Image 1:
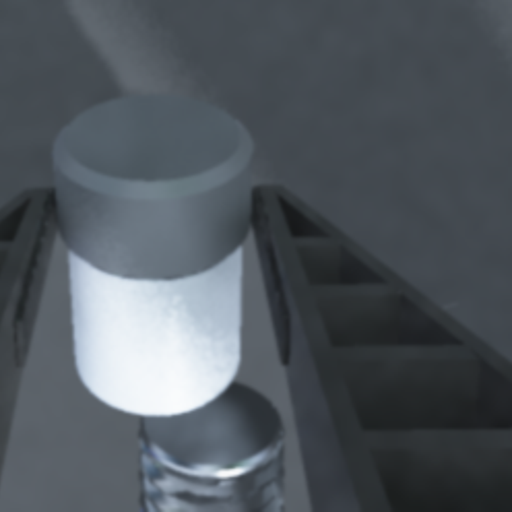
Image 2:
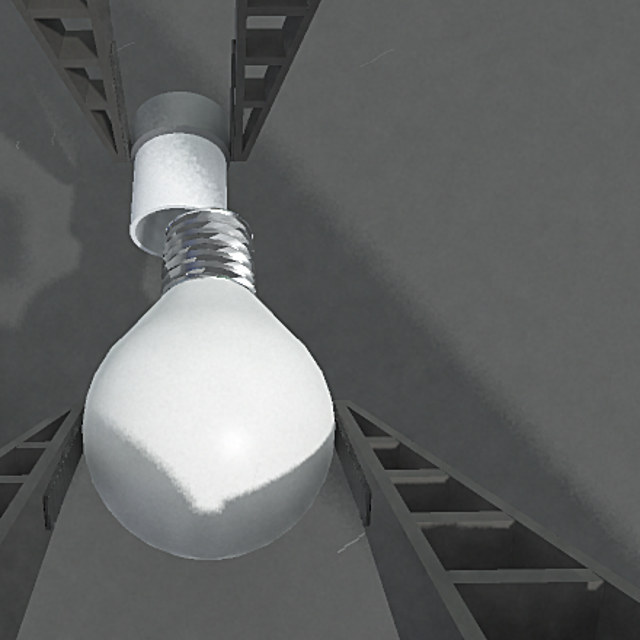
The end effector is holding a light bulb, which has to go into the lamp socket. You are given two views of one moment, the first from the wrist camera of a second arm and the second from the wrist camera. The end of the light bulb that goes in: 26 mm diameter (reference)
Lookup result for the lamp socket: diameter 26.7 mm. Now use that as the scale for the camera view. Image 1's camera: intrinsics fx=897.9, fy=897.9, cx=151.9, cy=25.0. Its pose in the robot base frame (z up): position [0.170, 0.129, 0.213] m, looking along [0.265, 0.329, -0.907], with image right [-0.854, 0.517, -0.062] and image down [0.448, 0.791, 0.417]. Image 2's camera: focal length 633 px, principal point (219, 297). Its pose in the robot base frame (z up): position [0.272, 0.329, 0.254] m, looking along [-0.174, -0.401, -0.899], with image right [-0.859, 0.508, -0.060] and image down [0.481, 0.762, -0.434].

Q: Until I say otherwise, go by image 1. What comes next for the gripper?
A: Swing the light bulb's back end 9.3° away from the viewer, pivoting on its leading end. Shift the light bulb 9.3 mm to the left and 8.8 mm away from the viewer. Then push it straight in.
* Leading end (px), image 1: (210, 418)
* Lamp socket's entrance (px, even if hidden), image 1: (157, 351)
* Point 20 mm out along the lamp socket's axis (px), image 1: (159, 434)
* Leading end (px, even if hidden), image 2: (208, 236)
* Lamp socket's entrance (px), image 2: (178, 234)
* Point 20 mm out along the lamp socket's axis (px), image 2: (177, 291)
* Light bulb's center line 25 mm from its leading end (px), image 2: (208, 306)
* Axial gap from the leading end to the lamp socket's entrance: 7.1 mm
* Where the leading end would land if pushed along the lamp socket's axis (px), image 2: (208, 216)
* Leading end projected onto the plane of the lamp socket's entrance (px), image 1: (210, 387)

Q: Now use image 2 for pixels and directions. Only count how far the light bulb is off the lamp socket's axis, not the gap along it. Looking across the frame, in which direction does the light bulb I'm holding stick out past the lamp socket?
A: To the right.

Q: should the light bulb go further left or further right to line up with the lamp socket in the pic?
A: further left
